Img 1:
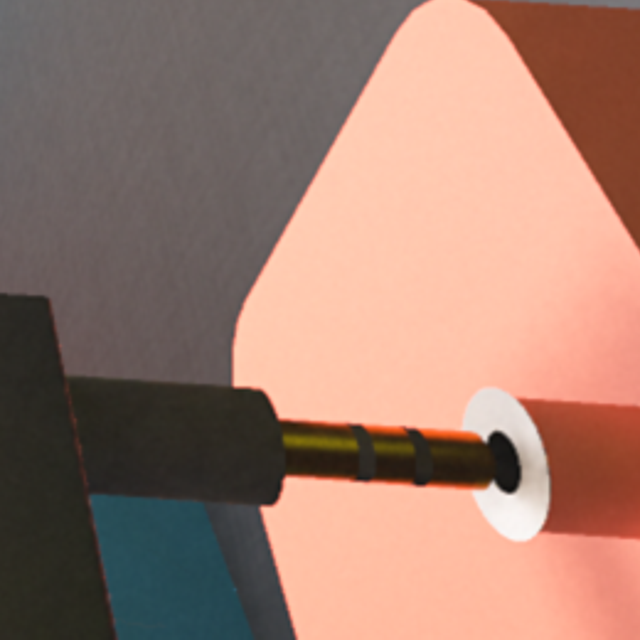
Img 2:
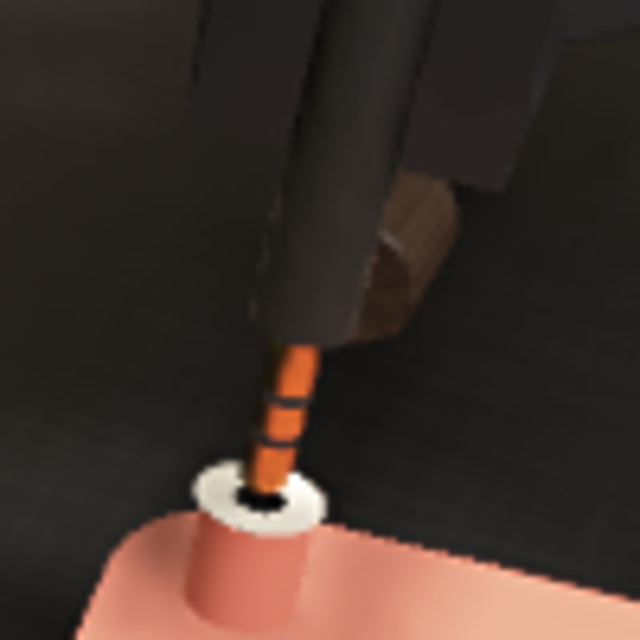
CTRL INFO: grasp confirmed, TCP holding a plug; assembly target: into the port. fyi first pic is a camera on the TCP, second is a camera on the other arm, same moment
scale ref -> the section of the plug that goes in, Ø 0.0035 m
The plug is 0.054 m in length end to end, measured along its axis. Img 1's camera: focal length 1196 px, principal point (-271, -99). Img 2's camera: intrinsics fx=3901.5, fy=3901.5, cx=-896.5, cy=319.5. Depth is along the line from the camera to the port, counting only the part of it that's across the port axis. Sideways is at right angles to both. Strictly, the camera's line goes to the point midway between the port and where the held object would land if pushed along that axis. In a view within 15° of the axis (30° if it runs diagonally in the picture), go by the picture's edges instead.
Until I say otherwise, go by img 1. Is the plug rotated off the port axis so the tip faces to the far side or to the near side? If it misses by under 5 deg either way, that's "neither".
neither

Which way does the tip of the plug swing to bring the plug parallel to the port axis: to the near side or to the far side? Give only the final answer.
Far side

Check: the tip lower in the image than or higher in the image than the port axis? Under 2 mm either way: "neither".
neither

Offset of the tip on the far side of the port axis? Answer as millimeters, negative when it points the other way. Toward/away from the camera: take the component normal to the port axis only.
-0.1

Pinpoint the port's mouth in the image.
(503, 462)

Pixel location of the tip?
(485, 461)

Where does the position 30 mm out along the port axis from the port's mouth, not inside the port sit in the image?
(36, 429)

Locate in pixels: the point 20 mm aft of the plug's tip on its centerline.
(169, 439)

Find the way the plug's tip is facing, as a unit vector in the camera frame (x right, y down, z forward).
[1.00, 0.05, -0.05]

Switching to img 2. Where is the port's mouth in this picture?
(259, 498)

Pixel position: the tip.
(261, 483)

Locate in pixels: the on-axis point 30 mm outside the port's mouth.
(335, 133)

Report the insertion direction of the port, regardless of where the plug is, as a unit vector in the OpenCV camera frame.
[-0.01, 0.84, 0.54]

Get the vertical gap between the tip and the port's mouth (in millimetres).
1.2 mm

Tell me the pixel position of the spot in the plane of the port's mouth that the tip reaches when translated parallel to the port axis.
(258, 497)

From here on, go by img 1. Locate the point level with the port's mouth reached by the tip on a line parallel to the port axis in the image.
(504, 462)
